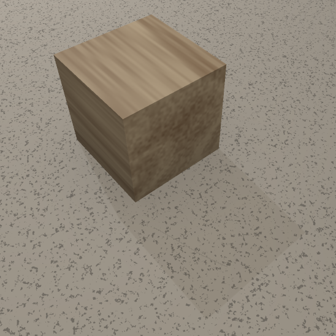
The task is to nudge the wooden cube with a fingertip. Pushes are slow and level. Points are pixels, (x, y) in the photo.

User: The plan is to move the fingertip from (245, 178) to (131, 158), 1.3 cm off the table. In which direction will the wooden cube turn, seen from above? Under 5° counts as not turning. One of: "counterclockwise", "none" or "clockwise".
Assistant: clockwise

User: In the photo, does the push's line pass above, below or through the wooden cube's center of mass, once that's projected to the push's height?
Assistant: Below it

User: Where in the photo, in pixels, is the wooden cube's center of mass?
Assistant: (143, 105)

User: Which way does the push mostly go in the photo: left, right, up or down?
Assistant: left
